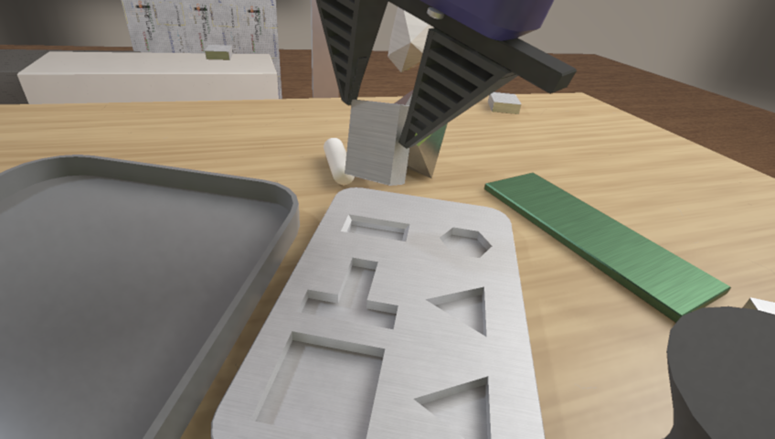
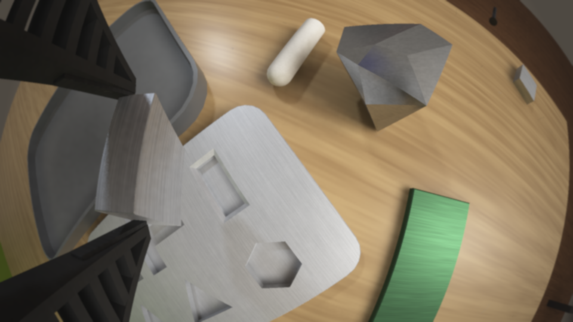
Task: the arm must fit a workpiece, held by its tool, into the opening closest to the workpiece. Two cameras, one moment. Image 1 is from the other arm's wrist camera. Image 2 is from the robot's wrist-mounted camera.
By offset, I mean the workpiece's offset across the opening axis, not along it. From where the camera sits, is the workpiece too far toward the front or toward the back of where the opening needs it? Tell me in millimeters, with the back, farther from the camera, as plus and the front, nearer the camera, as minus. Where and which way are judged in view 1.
-6 mm
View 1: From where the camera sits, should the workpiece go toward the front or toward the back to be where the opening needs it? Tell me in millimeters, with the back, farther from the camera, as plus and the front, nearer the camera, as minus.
+6 mm
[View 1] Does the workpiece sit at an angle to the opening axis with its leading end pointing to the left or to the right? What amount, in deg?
3° left
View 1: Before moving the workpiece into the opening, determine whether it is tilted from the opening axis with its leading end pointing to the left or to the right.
left
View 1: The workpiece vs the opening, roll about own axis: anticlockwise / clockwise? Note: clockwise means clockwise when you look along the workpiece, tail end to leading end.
clockwise
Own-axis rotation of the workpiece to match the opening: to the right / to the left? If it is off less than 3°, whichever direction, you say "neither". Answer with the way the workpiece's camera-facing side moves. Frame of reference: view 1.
right
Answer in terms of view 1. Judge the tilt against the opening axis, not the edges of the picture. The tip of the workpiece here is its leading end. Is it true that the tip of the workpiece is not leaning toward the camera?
No
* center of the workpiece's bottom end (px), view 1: [373, 179]
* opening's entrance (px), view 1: [376, 227]
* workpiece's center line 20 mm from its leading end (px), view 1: [379, 130]
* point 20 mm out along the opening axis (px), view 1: [379, 190]
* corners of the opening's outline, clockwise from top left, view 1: [351, 217], [405, 225], [402, 238], [346, 229]
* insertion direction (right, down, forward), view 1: [-0.08, 0.83, 0.55]
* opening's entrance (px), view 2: [217, 185]
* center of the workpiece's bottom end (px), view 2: [168, 186]
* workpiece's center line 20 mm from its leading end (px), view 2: [143, 165]
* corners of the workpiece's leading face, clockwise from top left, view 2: [159, 150], [185, 149], [181, 226], [153, 224]
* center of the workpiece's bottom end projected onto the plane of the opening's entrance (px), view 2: [204, 190]
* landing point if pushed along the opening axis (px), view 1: [370, 234]
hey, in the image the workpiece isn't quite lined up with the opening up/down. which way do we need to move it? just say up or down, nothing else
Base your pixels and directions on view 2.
up
